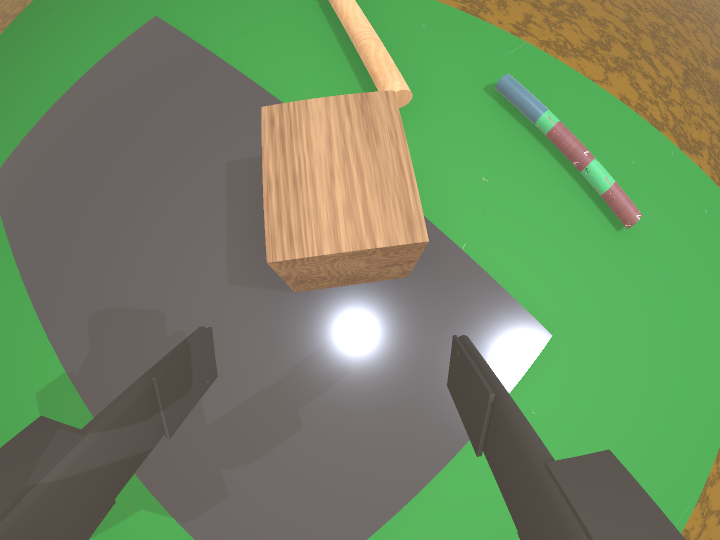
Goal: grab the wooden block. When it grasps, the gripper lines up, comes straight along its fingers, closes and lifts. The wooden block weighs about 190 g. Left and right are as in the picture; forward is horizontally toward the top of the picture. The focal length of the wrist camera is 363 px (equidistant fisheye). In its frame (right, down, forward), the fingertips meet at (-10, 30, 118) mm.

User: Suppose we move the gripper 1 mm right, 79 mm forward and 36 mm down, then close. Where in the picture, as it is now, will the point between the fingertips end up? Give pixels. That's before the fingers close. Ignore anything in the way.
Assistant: (339, 190)

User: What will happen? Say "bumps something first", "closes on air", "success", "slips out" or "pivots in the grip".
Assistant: success
